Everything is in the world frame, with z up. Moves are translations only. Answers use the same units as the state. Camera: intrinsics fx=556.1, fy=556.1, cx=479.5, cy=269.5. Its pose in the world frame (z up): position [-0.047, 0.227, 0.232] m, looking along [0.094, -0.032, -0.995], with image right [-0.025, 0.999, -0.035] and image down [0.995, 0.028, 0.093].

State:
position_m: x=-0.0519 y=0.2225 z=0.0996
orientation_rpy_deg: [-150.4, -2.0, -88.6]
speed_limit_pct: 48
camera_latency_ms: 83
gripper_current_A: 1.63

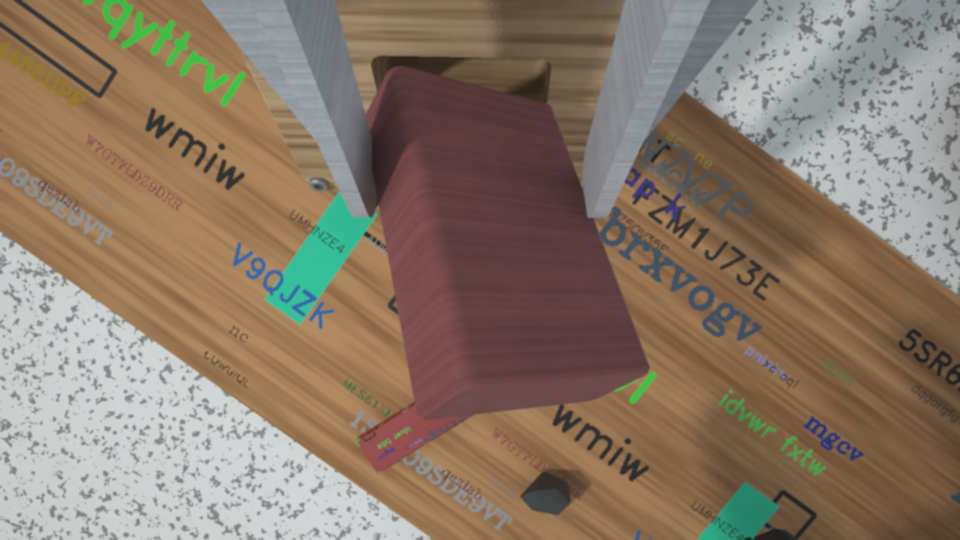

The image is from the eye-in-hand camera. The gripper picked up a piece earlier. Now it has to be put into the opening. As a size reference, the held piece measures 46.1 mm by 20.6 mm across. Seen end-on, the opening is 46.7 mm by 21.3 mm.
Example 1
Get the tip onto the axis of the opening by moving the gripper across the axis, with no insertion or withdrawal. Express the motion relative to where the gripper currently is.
x=0.0030 y=-0.0008 z=-0.0046
